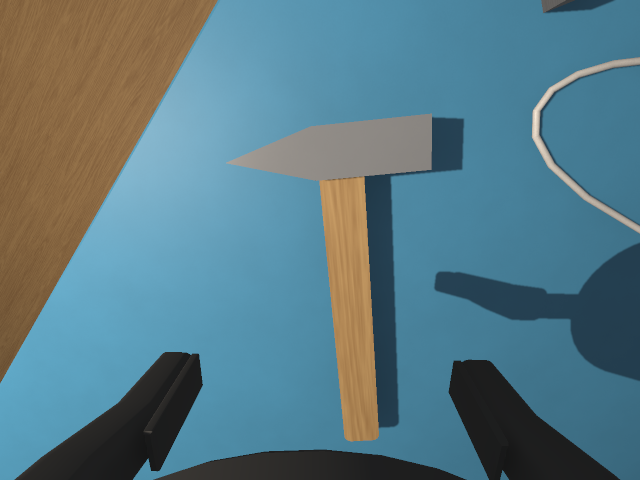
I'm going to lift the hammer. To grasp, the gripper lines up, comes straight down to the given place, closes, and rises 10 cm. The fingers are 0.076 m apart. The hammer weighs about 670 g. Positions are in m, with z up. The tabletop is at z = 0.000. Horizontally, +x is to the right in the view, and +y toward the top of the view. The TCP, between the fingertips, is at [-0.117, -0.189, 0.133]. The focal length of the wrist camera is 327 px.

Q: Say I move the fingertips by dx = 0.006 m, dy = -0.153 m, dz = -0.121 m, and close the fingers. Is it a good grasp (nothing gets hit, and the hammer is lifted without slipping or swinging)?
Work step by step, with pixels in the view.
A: Open fingertips: [285, 425] and [381, 428]
Their height above the table: 0.013 m
Way in: clear.
The fingers overlap it by 0.009 m from their tips.
Width at the pads: 0.026 m
Once gripped, the pads press on it head-on.
Weight: about 670 g
Center of mass: [346, 170], 0.202 m horizontally from the middle of where it's gripped
That's more twist than the pads can resist.
Answer: No.

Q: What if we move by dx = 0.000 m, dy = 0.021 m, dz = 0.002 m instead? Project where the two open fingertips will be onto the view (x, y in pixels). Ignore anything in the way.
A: [190, 312] and [462, 318]

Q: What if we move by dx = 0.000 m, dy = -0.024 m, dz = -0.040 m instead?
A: [240, 352] and [411, 356]

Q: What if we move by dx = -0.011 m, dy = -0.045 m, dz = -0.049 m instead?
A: [226, 377] and [381, 382]

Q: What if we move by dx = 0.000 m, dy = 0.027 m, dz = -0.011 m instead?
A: [205, 275] and [448, 280]
